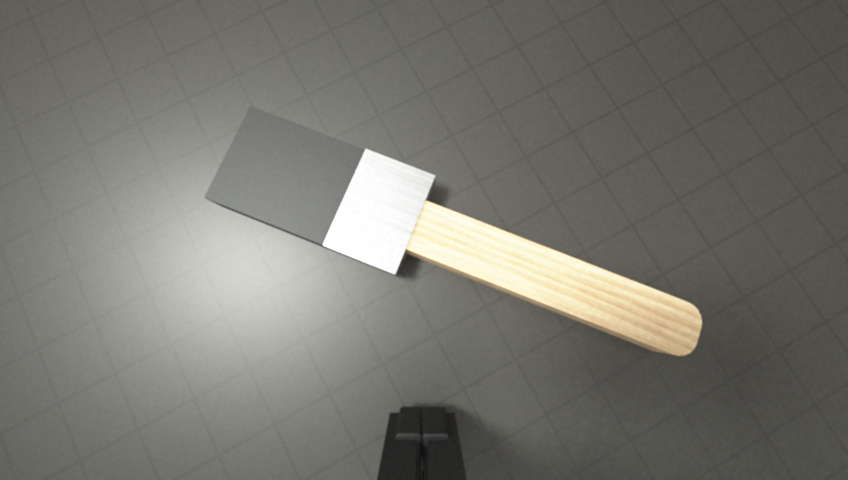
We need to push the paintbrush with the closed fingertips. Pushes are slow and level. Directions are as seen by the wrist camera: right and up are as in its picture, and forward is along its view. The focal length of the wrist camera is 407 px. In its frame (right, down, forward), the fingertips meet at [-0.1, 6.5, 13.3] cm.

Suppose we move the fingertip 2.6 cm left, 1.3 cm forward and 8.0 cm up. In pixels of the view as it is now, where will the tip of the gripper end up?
[350, 199]

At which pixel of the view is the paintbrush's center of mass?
[419, 229]

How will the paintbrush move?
It slides, and turns clockwise by about 20° (seen from above).
